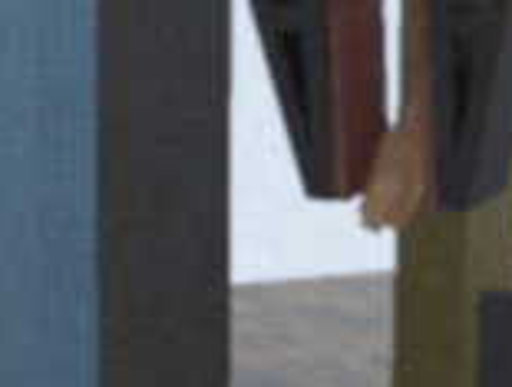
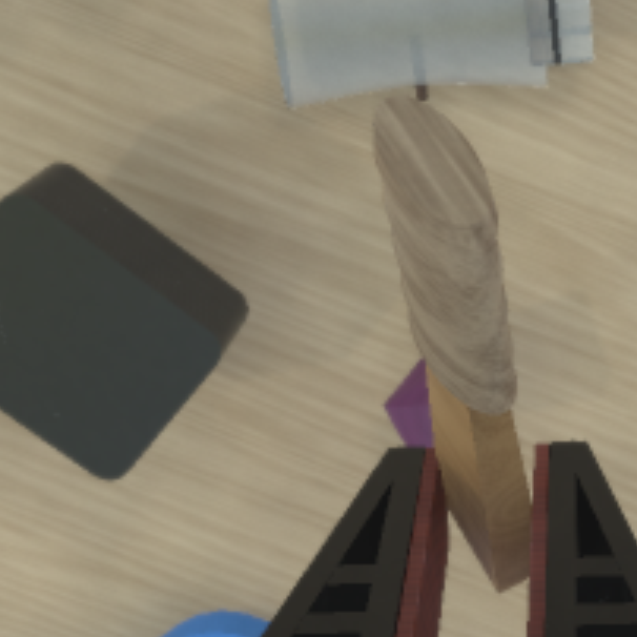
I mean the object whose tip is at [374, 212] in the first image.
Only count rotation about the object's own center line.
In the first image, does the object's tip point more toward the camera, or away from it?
toward

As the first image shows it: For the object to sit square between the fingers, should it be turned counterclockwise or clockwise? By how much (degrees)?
29 deg counterclockwise

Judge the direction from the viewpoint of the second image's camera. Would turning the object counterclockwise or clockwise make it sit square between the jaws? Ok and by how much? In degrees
29 deg clockwise
